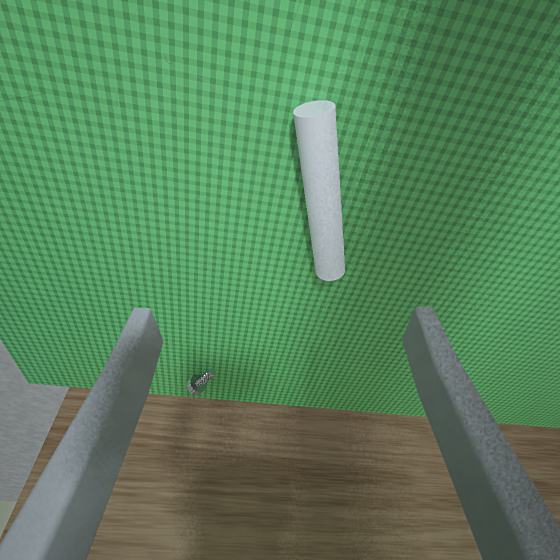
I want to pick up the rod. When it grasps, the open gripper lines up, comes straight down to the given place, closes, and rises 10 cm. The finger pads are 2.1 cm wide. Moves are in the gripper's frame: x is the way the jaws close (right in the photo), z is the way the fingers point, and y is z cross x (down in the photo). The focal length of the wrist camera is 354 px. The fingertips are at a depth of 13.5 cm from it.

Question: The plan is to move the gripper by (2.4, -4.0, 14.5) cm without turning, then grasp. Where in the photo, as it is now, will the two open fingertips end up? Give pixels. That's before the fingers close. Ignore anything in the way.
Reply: (242, 87) and (403, 86)

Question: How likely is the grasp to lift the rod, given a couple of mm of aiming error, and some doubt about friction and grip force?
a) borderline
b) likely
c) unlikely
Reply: c

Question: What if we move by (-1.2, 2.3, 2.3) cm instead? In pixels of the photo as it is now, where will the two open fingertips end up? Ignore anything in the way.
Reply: (157, 316) and (358, 315)

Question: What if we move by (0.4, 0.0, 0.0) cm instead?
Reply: (167, 326) and (417, 325)

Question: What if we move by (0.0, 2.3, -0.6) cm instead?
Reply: (168, 371) and (397, 370)

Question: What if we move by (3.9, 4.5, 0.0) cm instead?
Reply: (265, 384) and (468, 384)

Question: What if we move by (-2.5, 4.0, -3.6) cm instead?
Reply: (96, 464) and (340, 464)

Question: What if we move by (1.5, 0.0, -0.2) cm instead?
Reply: (195, 331) and (448, 330)

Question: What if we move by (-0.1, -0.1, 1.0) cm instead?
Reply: (160, 305) and (398, 304)
